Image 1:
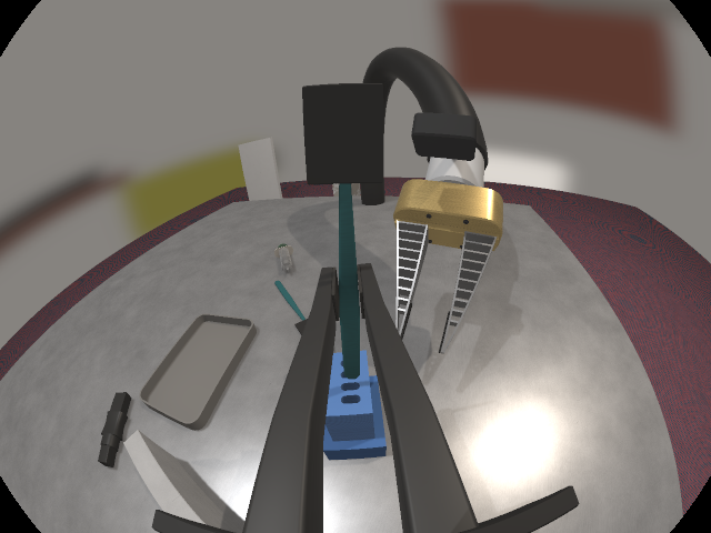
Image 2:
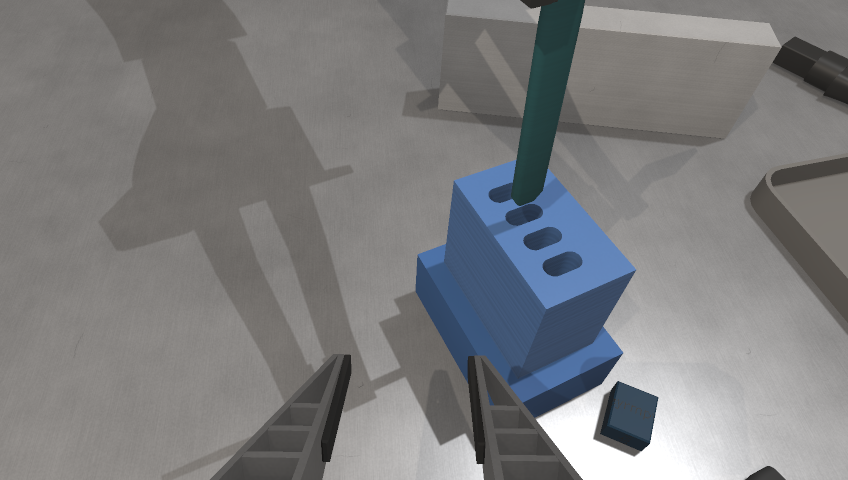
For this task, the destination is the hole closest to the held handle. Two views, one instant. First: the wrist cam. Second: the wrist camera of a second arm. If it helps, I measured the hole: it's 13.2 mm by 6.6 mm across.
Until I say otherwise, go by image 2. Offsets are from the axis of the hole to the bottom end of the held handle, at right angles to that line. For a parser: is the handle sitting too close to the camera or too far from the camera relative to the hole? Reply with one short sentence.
It is too close to the camera.
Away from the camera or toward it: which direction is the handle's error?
Toward the camera.
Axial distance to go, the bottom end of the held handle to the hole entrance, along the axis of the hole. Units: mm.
8.9 mm
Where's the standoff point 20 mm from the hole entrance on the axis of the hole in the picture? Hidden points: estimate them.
x=536, y=170
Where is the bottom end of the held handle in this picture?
x=525, y=200
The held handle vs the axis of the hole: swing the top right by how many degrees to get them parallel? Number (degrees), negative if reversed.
3
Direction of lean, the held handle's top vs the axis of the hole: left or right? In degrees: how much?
3 deg left
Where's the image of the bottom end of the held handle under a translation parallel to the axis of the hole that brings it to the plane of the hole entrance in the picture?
x=520, y=219
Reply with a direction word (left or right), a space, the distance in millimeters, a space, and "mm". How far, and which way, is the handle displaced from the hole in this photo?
left 0.8 mm
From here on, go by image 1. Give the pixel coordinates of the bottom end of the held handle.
x=352, y=377
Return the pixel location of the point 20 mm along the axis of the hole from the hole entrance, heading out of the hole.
x=346, y=369
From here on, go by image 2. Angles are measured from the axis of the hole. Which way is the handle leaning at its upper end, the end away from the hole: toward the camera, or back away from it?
Toward the camera
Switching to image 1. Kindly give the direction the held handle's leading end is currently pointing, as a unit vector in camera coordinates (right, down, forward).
[0.02, 0.87, 0.50]
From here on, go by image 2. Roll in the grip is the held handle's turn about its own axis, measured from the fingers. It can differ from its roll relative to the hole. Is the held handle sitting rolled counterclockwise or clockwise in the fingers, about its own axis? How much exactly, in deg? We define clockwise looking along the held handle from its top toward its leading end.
2 deg clockwise
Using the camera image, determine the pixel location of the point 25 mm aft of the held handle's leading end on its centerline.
x=536, y=140
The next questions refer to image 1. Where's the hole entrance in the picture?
x=350, y=386
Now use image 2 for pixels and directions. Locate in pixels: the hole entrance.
x=524, y=214
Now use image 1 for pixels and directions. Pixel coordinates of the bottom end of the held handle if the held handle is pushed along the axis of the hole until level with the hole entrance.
x=353, y=384
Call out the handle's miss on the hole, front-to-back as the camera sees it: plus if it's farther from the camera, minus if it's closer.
+1.0 mm
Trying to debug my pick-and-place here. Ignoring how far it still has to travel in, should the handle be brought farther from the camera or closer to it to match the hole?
Closer
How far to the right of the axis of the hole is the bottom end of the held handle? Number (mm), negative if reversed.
2.4
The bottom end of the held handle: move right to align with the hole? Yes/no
No
